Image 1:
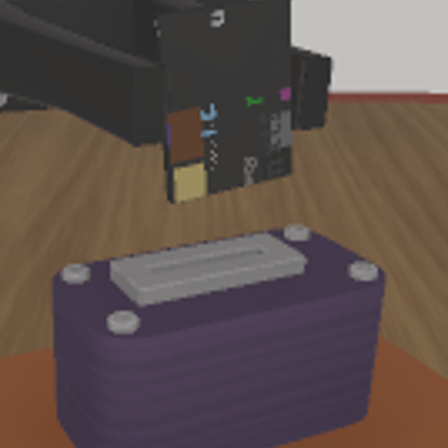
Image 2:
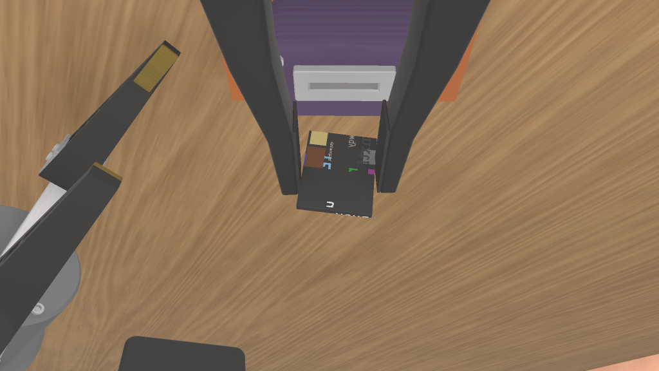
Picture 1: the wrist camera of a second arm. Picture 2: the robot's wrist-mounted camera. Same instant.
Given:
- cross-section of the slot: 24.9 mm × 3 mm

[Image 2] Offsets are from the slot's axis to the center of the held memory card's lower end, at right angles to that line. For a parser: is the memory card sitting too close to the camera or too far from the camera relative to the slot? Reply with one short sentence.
It is too far from the camera.
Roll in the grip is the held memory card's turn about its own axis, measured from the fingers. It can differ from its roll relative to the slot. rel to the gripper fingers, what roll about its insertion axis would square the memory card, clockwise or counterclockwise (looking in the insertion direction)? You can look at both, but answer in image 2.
counterclockwise
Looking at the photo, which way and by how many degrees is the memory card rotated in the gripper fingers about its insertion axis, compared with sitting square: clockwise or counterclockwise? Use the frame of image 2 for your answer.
clockwise, 3°
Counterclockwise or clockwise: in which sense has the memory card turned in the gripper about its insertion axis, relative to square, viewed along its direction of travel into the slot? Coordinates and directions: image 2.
Clockwise
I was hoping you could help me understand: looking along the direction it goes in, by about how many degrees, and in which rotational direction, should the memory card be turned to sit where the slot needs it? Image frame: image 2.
3° counterclockwise
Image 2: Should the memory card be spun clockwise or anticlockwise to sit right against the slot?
anticlockwise
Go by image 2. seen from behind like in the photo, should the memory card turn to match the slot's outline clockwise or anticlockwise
anticlockwise
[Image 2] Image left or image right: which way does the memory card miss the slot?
Image left
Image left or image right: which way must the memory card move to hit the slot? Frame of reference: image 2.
Image right
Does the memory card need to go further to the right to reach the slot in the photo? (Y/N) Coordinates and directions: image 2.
Y
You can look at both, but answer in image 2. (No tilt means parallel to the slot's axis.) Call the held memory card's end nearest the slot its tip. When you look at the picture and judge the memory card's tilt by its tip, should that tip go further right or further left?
The tip should go further left.
